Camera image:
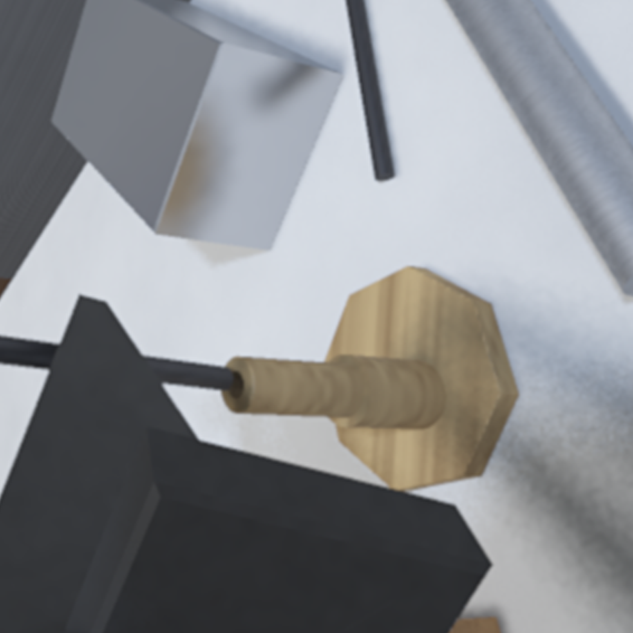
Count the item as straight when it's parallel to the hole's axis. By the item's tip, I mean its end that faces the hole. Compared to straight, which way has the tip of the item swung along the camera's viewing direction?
Away from the camera
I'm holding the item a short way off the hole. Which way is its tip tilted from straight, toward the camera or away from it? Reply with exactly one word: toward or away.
away
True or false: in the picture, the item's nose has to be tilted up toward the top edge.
True
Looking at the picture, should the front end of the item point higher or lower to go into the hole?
higher
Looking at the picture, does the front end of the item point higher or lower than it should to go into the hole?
lower
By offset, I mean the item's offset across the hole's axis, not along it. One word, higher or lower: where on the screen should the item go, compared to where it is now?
lower
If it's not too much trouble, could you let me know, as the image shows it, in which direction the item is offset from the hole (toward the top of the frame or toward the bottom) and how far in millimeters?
Toward the top of the frame, 1 mm
